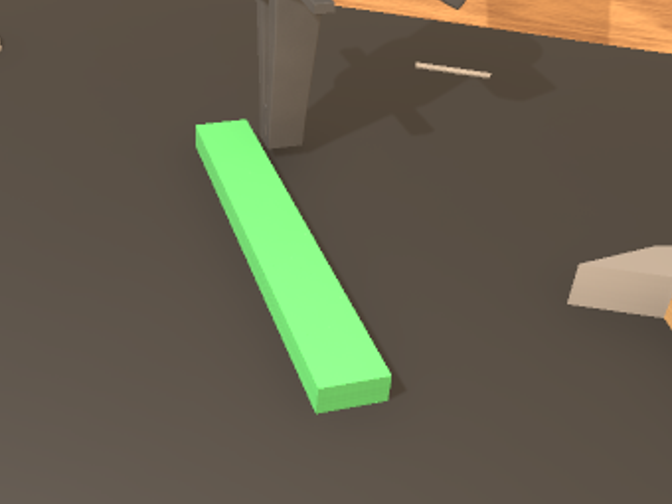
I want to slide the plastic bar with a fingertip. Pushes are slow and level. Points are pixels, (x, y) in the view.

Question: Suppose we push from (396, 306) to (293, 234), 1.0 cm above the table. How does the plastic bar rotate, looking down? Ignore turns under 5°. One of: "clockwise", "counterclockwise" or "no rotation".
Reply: no rotation
